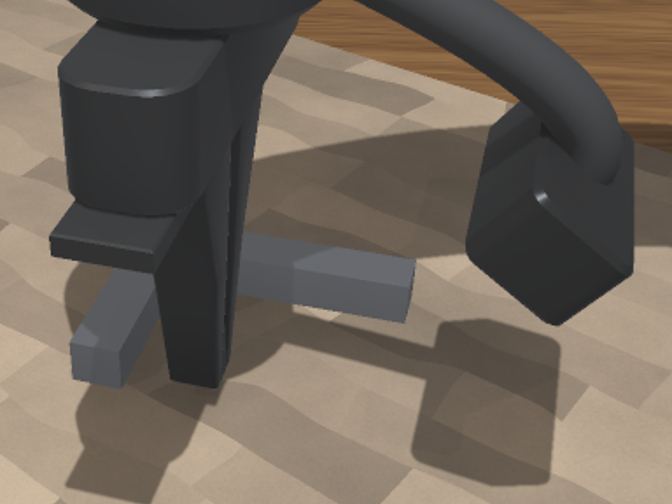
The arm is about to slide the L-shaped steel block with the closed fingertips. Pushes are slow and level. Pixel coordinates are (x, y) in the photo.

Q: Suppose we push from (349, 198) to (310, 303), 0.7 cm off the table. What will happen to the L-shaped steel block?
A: It slides, and turns clockwise by about 30° (seen from above).
